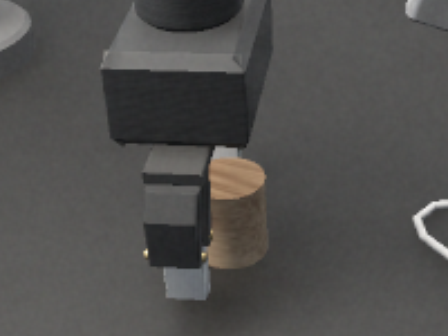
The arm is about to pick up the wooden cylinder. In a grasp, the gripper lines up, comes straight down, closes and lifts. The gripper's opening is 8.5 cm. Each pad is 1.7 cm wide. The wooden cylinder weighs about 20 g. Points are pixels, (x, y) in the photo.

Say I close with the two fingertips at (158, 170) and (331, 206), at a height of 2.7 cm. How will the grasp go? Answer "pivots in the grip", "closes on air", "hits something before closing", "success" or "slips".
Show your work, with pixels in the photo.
Way in: clear.
The fingers overlap it by 1.1 cm from their tips.
Width at the pads: 3.2 cm
Once gripped, the pads press on it about 10° from head-on.
Weight: about 20 g
Center of mass: (229, 213), 1.0 cm horizontally from the middle of where it's gripped
The pads can hold that.
Answer: success
